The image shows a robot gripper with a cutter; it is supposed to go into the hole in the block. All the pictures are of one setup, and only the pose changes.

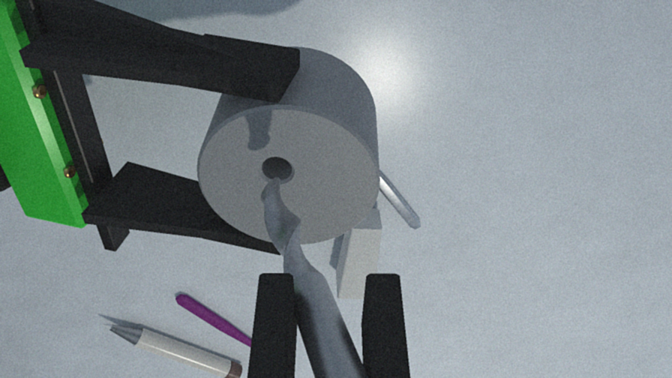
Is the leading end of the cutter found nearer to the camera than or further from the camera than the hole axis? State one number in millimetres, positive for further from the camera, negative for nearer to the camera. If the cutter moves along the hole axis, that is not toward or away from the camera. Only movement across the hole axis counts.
-2.4
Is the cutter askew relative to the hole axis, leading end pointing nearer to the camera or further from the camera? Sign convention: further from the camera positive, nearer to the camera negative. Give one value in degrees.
12
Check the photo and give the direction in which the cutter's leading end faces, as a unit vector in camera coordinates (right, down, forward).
[-0.30, -0.53, 0.79]

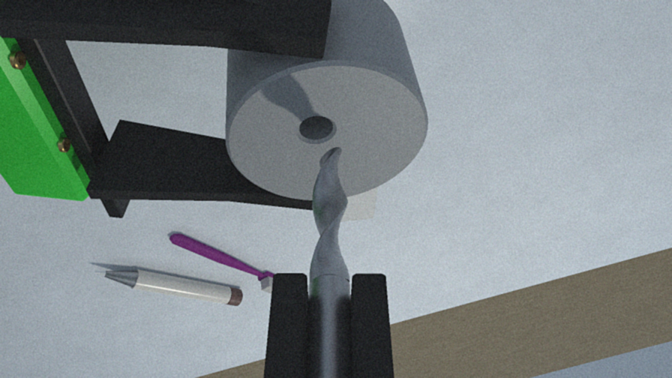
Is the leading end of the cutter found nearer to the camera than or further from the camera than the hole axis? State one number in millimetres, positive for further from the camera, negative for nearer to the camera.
5.1
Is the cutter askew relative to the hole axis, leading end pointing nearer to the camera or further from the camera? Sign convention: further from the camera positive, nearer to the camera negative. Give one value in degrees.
6
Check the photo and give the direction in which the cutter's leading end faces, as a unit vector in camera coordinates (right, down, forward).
[0.00, -0.74, 0.67]

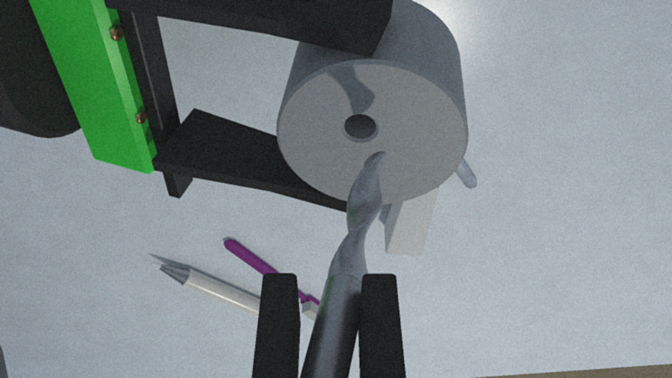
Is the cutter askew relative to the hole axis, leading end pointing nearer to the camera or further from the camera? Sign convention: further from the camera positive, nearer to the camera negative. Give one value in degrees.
0
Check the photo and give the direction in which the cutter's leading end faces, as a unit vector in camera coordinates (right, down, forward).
[0.21, -0.72, 0.66]

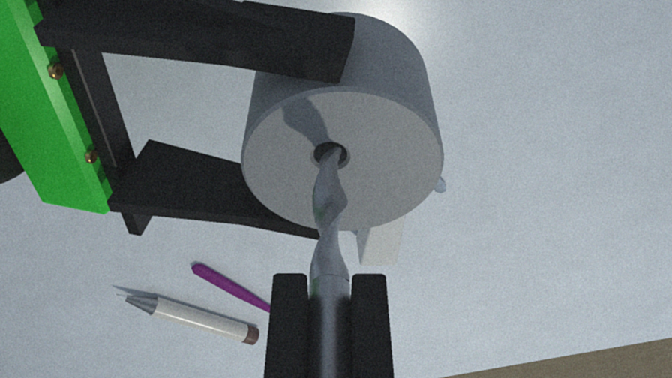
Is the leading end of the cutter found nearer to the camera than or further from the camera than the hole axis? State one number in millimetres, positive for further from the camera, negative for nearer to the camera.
0.0
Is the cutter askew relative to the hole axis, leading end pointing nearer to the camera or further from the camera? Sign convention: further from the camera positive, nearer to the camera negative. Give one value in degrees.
0
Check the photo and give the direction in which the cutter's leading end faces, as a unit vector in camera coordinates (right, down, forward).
[0.00, -0.74, 0.67]

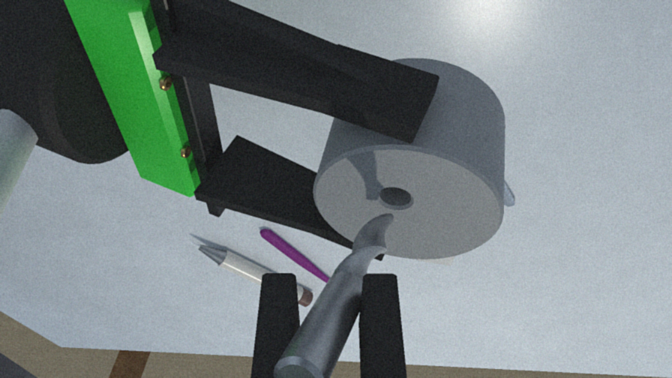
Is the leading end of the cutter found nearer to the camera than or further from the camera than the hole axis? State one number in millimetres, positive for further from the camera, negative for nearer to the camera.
5.2
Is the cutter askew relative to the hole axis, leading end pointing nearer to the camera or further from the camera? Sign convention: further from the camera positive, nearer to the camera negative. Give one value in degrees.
34
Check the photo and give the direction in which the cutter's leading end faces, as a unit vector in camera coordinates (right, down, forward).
[0.28, -0.30, 0.91]

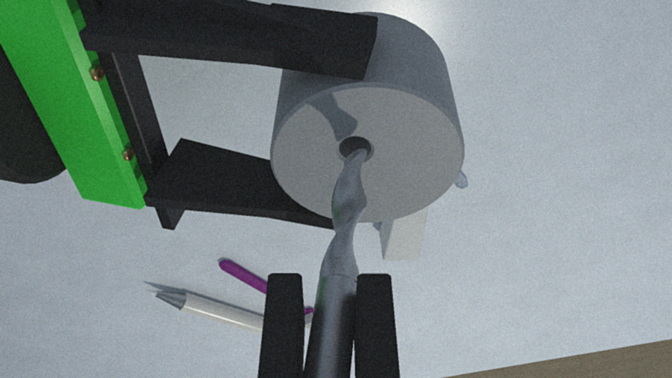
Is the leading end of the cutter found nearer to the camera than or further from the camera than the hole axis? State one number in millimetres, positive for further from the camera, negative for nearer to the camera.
-3.1
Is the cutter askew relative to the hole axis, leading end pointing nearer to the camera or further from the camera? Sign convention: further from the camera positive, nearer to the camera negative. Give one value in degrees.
0
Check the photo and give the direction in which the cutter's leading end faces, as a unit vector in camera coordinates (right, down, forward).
[0.12, -0.73, 0.67]

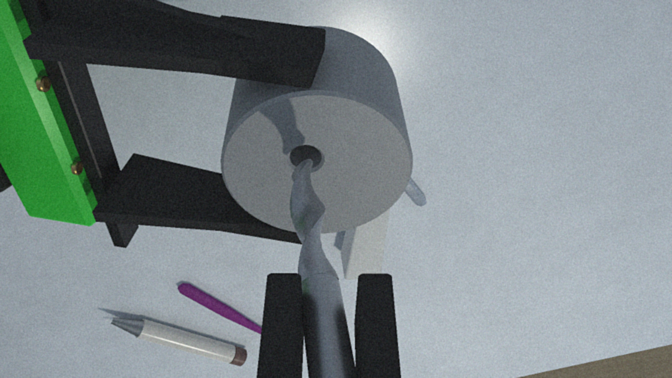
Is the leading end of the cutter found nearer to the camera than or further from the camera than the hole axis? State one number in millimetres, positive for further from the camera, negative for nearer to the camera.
-1.2
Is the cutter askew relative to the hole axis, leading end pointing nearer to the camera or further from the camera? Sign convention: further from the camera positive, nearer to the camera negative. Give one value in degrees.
3
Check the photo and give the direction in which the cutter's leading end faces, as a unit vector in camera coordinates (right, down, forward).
[-0.14, -0.66, 0.74]

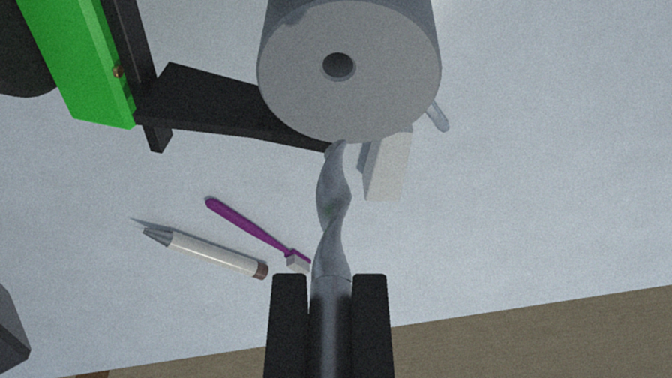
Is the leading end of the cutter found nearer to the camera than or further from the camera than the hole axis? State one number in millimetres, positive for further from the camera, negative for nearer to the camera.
3.9
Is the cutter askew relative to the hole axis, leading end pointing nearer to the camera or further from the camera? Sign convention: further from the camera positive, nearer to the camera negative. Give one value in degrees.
0
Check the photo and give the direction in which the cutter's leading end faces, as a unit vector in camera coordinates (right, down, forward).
[0.02, -0.78, 0.62]
